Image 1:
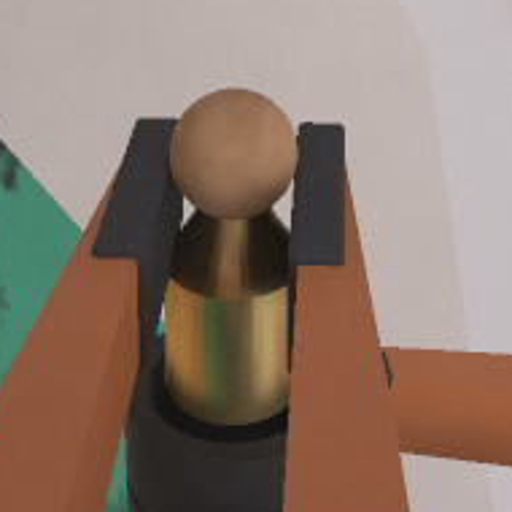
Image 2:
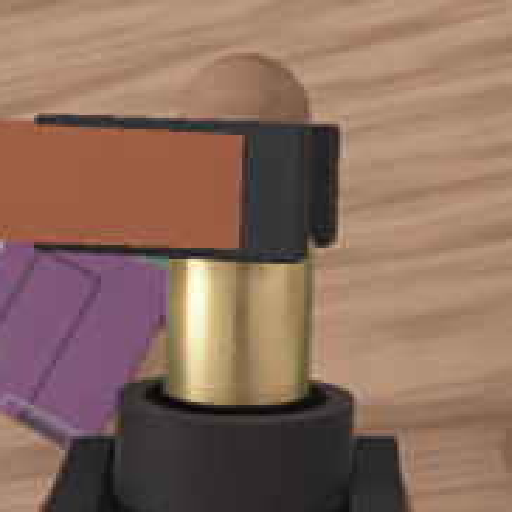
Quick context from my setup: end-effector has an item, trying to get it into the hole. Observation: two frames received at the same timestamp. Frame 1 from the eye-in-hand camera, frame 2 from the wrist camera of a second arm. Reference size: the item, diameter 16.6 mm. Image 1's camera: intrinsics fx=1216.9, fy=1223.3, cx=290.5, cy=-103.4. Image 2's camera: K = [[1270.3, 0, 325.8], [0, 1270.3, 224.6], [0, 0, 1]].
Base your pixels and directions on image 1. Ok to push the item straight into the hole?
Yes. It's lined up and straight, so guide it straight in.
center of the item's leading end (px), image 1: (233, 380)
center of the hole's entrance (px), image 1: (233, 381)
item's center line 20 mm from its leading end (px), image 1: (233, 238)
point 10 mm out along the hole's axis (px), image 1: (233, 311)
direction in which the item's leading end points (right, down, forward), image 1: [-0.01, 0.96, 0.29]
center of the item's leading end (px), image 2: (236, 393)
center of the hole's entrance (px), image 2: (236, 395)
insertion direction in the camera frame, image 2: [-0.04, 1.00, 0.08]
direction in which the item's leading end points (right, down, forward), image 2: [-0.04, 1.00, 0.08]
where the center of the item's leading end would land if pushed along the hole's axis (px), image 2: (236, 395)
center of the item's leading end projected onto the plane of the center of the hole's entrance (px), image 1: (233, 381)
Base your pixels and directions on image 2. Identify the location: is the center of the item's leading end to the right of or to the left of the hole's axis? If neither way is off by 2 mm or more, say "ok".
ok
